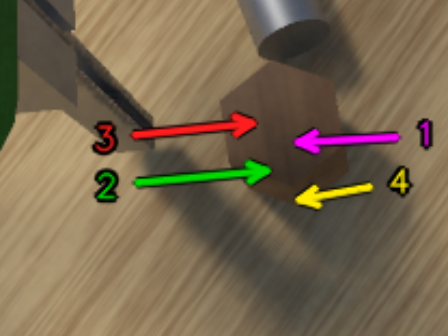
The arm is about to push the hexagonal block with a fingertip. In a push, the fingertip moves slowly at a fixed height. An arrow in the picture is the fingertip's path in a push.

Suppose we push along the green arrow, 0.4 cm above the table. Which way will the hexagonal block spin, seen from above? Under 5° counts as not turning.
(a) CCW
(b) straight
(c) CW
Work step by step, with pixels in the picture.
The push goes from (137, 182) to (266, 170).
In the picture, it goes mostly right.
The center of mass is at (288, 137). Projected to the push's height, it's at (293, 148).
The push's line passes below the center of mass.
Pushing right, below the center of mass, turns it counterclockwise.
Answer: a
